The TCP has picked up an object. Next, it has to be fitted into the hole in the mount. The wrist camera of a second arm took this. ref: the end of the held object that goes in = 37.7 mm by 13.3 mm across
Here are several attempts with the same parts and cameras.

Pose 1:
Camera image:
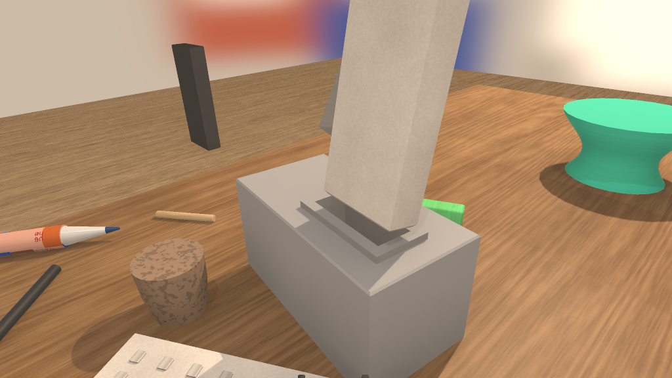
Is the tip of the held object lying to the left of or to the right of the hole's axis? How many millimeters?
right, 3 mm

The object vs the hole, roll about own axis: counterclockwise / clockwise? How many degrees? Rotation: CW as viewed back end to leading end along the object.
counterclockwise, 1 degree
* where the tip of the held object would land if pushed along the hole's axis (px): [366, 220]
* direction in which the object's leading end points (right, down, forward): [-0.14, 0.93, 0.35]

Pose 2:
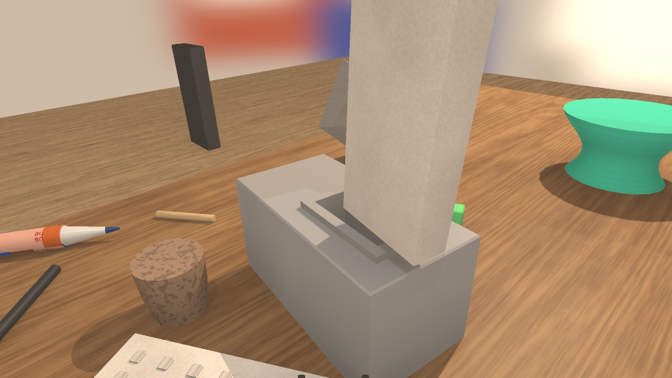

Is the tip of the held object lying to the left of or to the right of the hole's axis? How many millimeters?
right, 11 mm

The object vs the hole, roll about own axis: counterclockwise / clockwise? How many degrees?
clockwise, 2 degrees
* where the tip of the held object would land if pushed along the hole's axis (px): [389, 238]
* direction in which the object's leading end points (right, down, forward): [-0.02, 0.86, 0.51]

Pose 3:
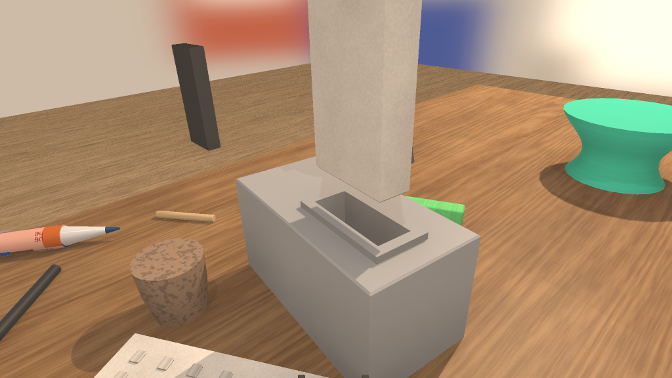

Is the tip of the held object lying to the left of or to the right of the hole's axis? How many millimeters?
0 mm

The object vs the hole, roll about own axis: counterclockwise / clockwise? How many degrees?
0 degrees
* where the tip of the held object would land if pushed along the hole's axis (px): [359, 215]
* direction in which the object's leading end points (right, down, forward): [0.03, 0.89, 0.46]

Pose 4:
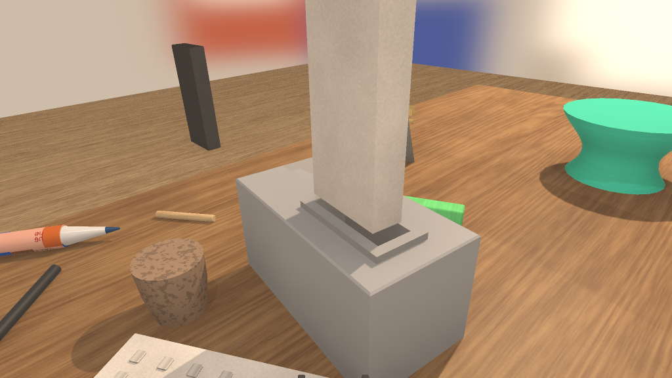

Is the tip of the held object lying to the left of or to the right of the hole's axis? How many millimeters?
left, 2 mm

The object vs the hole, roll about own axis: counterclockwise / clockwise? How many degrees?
0 degrees
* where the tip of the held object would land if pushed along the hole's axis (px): [354, 212]
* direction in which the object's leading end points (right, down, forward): [0.02, 0.89, 0.45]

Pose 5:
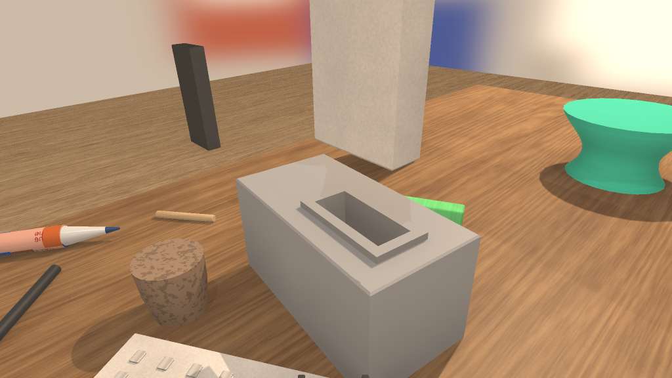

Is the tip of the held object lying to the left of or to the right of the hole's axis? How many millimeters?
right, 2 mm

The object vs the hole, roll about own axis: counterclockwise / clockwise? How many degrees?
counterclockwise, 6 degrees
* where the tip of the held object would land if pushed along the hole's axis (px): [363, 218]
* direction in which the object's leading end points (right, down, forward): [0.01, 0.88, 0.47]
